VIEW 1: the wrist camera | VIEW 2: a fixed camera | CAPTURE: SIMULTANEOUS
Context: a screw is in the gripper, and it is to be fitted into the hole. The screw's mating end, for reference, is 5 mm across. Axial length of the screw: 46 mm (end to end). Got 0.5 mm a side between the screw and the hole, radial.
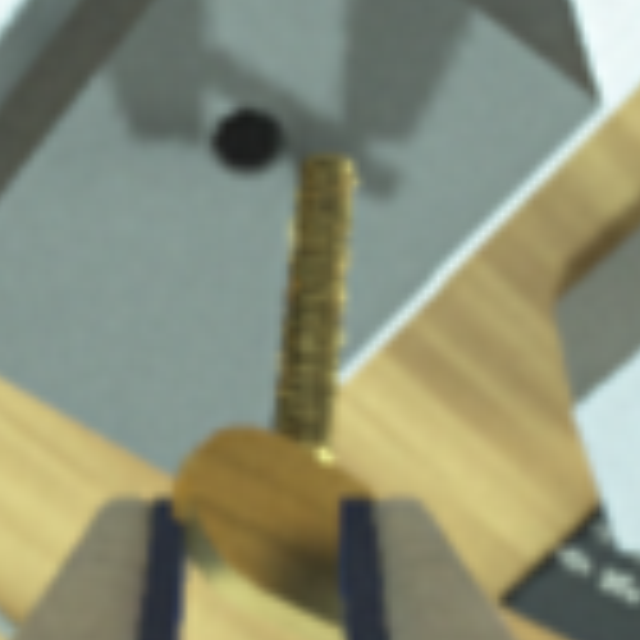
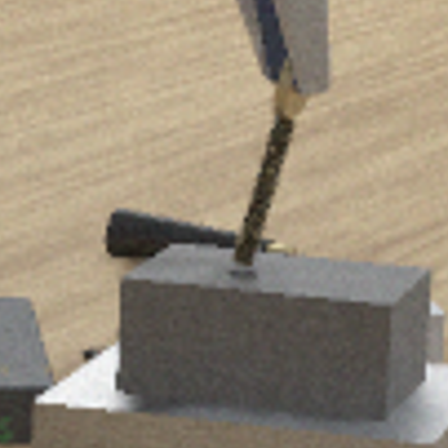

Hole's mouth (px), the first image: (246, 142)
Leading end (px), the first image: (326, 171)
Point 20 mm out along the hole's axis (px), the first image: (244, 273)
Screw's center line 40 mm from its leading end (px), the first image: (292, 552)
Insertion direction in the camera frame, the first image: [0.00, -0.65, 0.76]
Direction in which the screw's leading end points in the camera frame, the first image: [0.08, -0.80, 0.60]
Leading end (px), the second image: (242, 262)
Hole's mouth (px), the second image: (242, 273)
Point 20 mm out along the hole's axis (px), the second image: (248, 176)
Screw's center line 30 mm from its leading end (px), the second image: (284, 123)
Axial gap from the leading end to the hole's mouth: 1 mm
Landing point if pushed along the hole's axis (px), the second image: (242, 265)
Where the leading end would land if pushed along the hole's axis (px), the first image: (325, 167)
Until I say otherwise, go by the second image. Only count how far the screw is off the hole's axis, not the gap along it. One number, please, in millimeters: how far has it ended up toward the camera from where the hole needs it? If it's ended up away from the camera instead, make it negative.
-7 mm
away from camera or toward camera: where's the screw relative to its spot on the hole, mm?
away from camera, 7 mm
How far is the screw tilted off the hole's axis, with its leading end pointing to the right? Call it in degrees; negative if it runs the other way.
-13.5
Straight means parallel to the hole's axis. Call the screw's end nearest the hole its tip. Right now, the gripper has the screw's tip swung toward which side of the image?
Left
